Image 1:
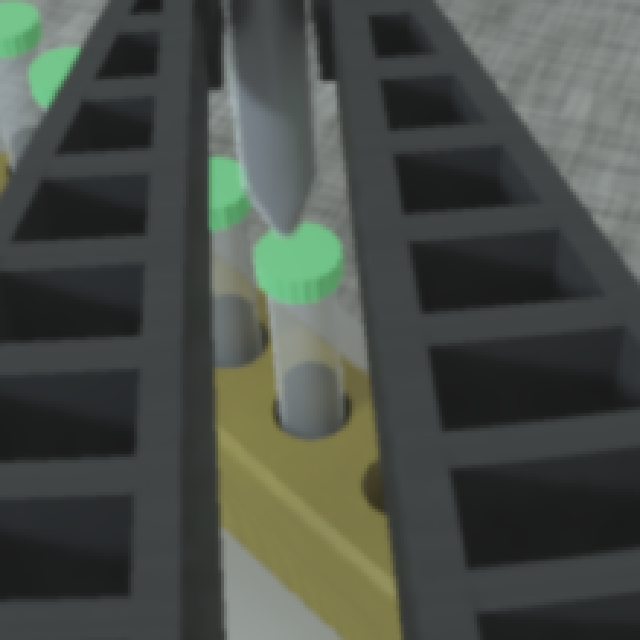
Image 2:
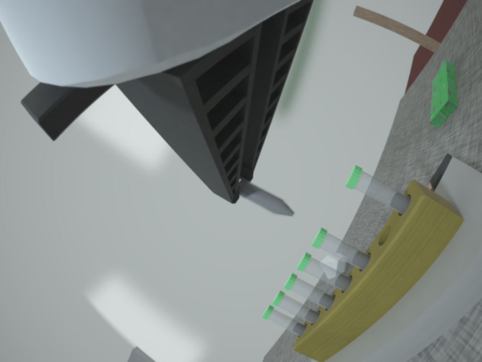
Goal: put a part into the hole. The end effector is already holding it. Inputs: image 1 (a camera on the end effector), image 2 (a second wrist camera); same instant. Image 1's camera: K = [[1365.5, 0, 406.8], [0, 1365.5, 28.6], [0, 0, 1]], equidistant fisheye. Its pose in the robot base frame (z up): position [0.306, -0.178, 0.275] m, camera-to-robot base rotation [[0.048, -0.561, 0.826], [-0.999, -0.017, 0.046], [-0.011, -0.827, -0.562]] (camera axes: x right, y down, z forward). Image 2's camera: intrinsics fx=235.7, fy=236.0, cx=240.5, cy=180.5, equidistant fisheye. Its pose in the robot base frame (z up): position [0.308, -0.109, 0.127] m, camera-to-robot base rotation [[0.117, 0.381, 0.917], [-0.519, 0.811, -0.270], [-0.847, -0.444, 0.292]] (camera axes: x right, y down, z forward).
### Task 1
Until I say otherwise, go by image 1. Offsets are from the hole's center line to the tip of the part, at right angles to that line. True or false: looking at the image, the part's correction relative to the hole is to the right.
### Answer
True
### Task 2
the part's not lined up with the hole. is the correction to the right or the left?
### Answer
to the right
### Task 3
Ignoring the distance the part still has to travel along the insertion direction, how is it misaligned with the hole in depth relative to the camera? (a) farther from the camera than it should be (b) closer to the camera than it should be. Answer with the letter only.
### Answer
a
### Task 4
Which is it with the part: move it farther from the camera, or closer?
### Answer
Move it closer to the camera, 1 mm.
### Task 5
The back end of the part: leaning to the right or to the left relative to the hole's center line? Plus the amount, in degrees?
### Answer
0°
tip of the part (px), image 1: [286, 233]
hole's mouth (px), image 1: [403, 484]
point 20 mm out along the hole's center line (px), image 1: [401, 417]
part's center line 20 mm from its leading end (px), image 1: [277, 132]
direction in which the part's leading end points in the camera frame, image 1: [0.01, 0.83, 0.56]
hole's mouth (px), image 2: [384, 235]
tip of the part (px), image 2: [294, 215]
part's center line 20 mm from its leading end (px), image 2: [268, 201]
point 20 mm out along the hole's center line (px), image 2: [361, 223]
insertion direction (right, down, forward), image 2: [0.85, 0.44, -0.29]
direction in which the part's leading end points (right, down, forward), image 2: [0.85, 0.44, -0.29]
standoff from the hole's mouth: 65 mm
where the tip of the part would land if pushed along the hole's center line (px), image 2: [376, 257]
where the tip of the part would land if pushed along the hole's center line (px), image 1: [311, 483]
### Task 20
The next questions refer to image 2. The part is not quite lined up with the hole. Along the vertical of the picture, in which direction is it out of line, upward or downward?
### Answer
Downward
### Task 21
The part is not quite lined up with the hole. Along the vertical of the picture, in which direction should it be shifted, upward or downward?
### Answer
Upward
